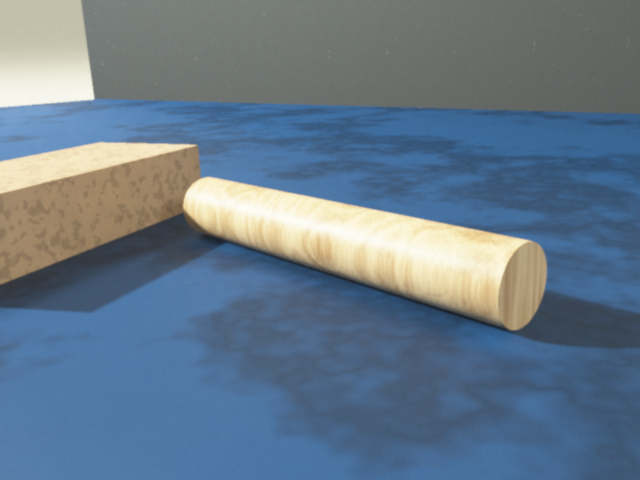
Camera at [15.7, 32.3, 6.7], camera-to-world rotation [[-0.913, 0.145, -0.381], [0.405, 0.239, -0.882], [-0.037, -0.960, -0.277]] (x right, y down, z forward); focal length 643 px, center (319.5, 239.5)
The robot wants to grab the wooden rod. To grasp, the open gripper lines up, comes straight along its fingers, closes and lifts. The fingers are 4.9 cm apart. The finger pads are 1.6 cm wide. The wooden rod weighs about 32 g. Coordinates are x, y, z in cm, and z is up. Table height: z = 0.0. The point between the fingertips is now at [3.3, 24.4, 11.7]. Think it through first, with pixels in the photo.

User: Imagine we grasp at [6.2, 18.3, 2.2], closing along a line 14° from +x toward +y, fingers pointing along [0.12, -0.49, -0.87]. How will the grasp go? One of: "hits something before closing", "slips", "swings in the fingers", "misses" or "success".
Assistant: Open fingertips: [369, 240] and [496, 206]
Their height above the table: 2.2 cm
Way in: clear.
The fingers overlap it by 0.4 cm from their tips.
They meet a corner or a slope.
That's too steep for friction to hold.
Answer: slips
